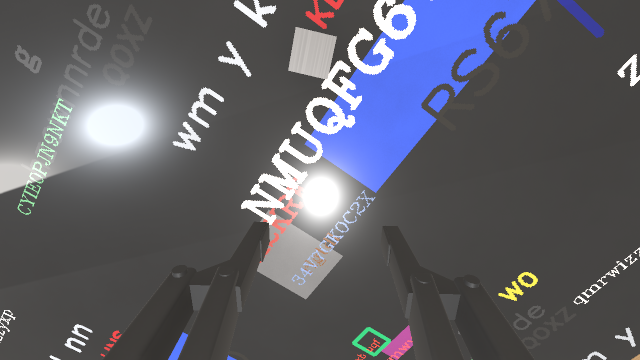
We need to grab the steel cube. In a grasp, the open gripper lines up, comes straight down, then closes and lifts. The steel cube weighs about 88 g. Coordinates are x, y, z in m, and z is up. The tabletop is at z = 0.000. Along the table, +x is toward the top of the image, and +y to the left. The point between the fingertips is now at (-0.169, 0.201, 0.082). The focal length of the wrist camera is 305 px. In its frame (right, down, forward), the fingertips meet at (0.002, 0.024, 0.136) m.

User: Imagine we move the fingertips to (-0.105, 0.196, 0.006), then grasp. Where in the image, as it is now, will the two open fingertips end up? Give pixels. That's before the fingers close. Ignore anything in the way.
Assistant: (294, 77) and (376, 79)

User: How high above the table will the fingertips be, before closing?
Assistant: 0.006 m

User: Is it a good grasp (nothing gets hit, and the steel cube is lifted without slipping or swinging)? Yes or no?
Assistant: No

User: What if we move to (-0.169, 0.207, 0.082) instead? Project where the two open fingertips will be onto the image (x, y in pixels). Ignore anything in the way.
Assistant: (256, 231) and (367, 235)

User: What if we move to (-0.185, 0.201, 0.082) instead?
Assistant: (271, 262) and (378, 265)

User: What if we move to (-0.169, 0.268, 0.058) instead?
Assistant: (153, 207) and (246, 210)

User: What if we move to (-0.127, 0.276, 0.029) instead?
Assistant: (153, 118) and (240, 120)
